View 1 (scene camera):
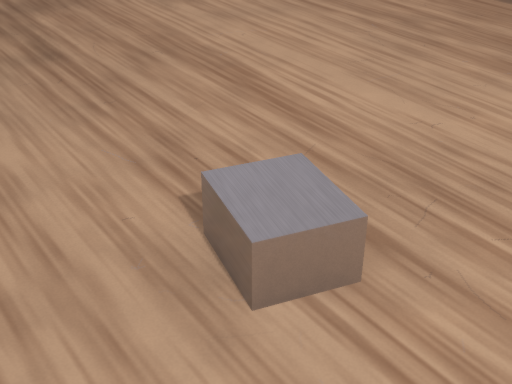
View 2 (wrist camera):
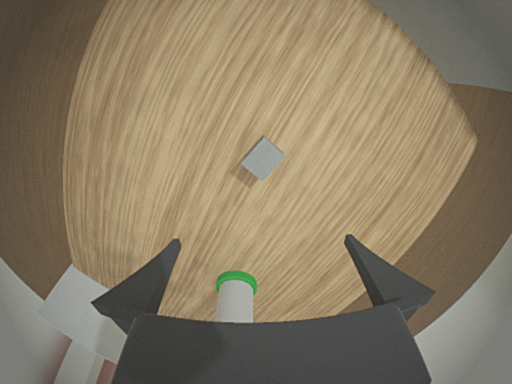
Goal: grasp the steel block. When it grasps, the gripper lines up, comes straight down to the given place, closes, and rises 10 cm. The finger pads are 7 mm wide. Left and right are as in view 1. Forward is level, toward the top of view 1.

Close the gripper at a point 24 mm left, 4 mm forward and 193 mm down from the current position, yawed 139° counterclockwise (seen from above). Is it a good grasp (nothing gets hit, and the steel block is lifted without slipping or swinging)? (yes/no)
yes
